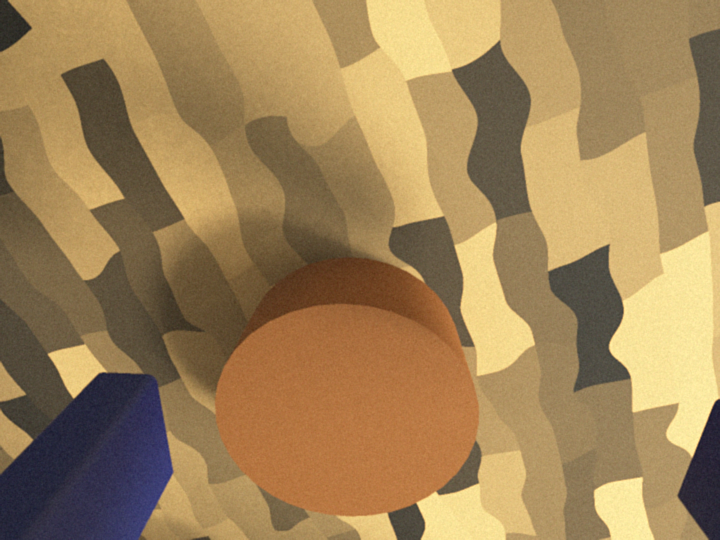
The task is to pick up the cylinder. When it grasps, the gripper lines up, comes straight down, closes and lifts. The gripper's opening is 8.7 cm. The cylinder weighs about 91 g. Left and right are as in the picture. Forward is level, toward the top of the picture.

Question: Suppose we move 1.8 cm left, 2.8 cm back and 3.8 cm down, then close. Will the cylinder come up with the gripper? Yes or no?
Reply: Yes
